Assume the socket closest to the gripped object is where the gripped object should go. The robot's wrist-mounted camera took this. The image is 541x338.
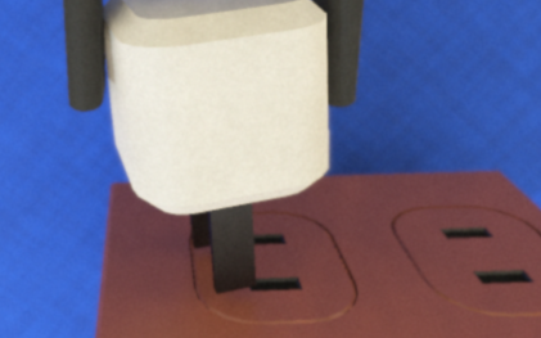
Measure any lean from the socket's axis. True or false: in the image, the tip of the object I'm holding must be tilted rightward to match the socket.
False
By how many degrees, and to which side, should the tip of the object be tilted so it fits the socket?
4° to the left
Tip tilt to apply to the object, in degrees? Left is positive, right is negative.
+4°
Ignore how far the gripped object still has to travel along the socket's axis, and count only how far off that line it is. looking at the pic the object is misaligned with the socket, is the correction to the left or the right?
to the right
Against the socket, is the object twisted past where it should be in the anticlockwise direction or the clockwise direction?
anticlockwise
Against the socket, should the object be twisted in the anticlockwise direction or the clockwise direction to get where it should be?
clockwise
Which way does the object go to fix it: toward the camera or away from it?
Away from the camera, 3.8 mm.
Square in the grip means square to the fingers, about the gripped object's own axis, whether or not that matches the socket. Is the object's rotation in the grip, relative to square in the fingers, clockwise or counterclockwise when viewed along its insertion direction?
Counterclockwise
